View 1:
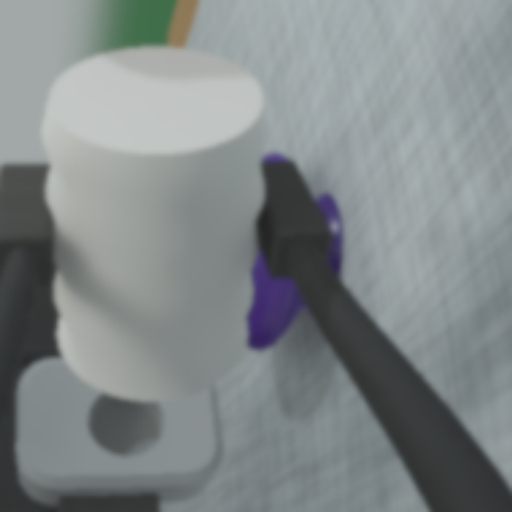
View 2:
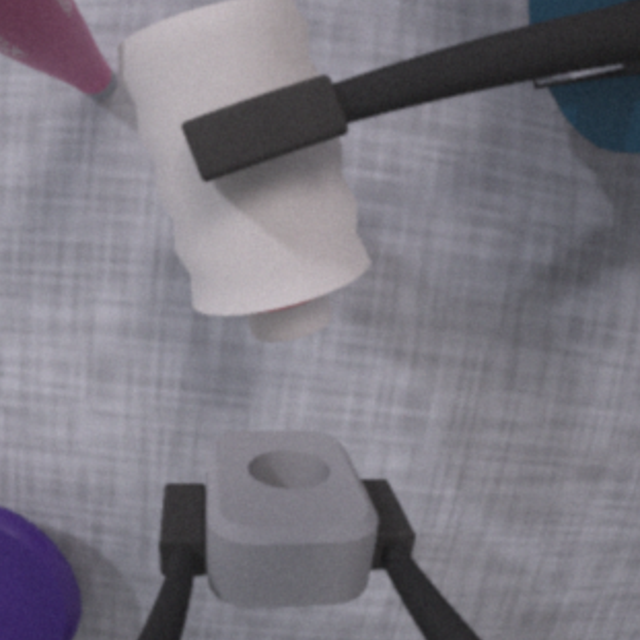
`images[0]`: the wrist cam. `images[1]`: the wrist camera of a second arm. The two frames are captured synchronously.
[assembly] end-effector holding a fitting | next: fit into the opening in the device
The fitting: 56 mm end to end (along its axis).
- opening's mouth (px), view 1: (126, 420)
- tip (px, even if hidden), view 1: (152, 363)
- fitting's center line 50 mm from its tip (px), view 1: (155, 132)
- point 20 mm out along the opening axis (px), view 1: (134, 383)
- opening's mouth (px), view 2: (289, 468)
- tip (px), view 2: (292, 325)
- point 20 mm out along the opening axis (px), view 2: (294, 372)
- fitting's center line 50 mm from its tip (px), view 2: (215, 57)
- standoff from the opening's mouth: 2.84 cm
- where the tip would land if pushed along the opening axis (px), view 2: (286, 462)
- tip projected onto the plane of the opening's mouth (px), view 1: (138, 419)

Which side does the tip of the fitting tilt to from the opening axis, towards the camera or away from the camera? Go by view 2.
away

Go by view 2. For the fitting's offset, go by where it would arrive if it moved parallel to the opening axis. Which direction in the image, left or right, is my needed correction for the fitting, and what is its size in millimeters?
Right, 0.6 mm

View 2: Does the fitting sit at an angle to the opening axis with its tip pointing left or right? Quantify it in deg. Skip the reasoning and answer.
right, 15°

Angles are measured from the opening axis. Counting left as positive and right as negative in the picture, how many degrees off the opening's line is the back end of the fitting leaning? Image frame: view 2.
15°

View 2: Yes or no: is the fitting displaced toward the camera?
No

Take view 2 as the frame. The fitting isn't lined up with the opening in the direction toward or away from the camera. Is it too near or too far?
Too far

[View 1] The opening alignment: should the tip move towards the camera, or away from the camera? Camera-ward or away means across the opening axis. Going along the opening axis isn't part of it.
towards

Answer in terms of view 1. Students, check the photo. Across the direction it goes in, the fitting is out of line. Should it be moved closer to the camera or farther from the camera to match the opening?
Closer
